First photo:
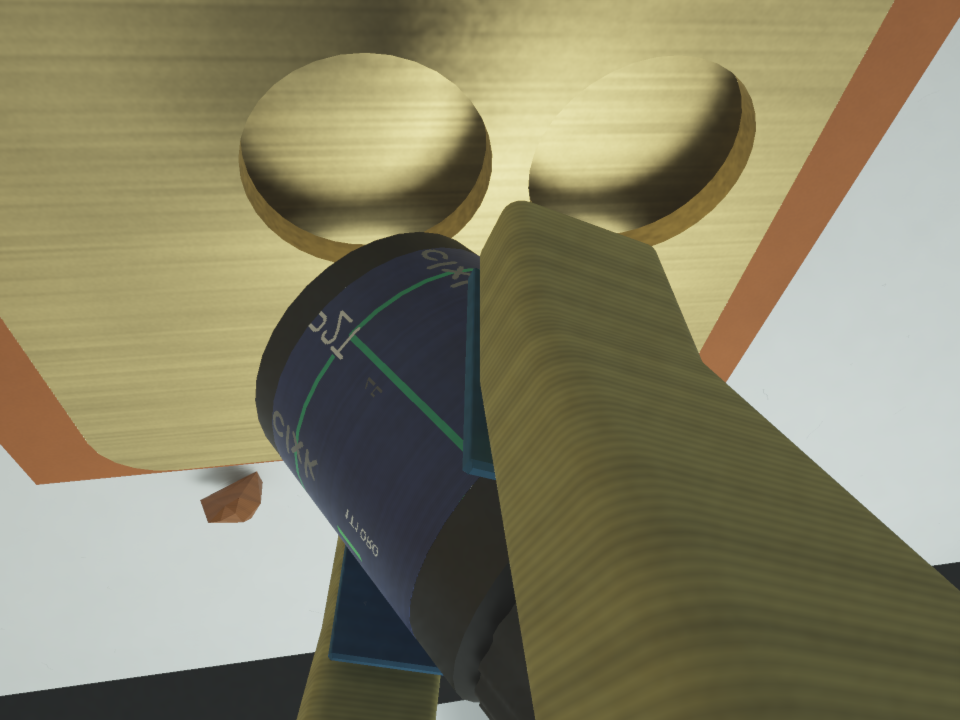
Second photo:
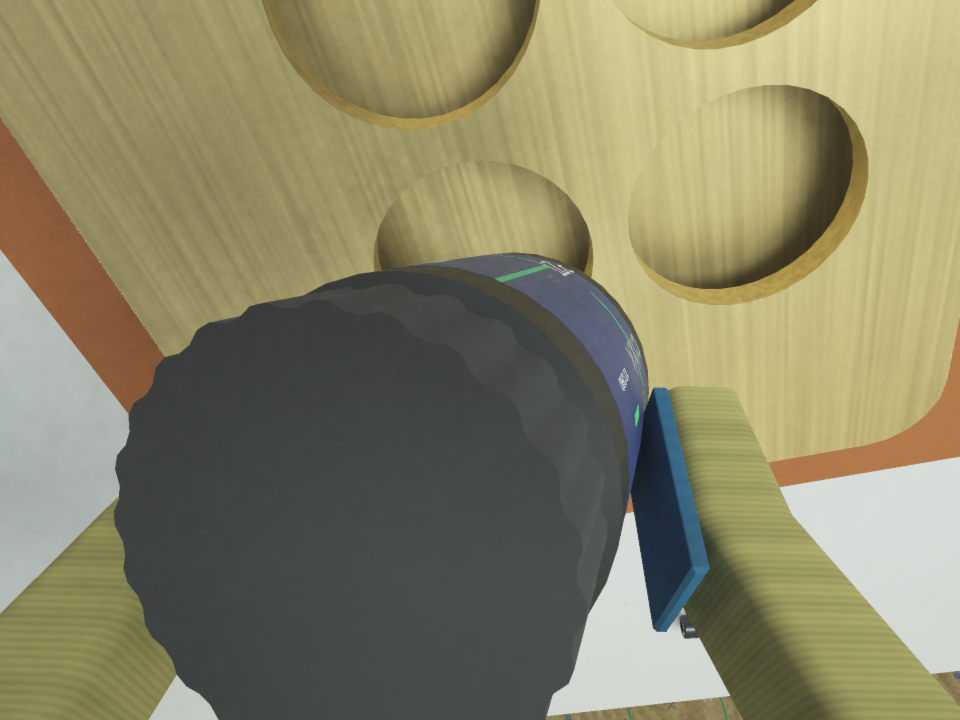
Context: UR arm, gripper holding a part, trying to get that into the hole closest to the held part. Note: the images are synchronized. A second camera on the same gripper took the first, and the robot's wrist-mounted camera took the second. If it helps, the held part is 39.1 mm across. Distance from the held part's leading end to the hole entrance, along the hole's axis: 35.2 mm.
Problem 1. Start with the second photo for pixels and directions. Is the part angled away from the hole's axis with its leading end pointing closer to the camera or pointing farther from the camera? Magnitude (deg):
26° farther
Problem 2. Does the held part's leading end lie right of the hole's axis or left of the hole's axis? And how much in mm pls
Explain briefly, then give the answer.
Leading end at (517, 381), hole at (483, 267)
Gap along the axis ≈ 35.2 mm
Pushed straight in, it lands at (509, 268)
Its miss has a component of 25.8 px right
Scale that way ≈ 5.14 px/mm
Offset = 25.8 / 5.14 = 5.0 mm
Answer: 5.0 mm right
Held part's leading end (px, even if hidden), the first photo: (378, 351)
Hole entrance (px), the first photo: (370, 174)
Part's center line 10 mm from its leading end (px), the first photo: (418, 389)
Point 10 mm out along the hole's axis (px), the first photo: (374, 212)
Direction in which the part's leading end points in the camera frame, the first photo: [-0.63, -0.53, 0.57]
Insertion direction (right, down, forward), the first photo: [-0.17, -0.78, 0.60]
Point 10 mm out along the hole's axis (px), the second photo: (483, 294)
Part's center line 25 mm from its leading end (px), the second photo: (466, 428)
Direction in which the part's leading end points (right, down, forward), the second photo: [0.29, -0.19, 0.94]
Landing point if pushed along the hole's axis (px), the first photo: (363, 197)
